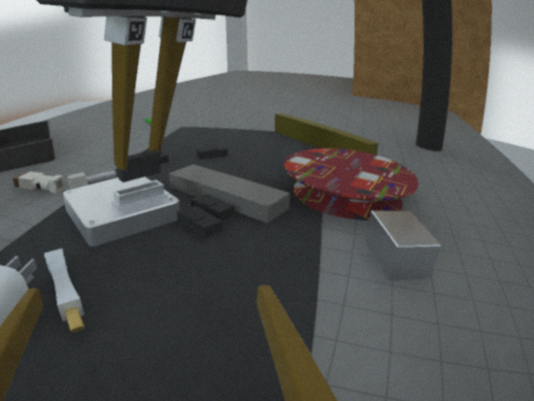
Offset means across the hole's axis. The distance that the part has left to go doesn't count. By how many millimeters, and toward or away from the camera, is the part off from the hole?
8.3 mm away from the camera.

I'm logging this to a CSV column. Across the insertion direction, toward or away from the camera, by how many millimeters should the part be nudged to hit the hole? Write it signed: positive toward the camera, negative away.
8.3

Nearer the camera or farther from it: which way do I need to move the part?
Nearer the camera.

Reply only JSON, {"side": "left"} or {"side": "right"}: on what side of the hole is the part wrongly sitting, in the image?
{"side": "right"}

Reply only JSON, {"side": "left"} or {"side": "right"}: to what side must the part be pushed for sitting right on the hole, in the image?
{"side": "left"}

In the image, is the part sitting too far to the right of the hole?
Yes

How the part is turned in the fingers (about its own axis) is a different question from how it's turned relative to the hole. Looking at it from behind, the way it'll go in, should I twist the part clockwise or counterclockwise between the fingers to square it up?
counterclockwise

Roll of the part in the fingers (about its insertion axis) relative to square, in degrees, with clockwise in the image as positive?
22°

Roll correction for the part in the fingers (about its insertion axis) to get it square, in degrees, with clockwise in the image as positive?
-22°
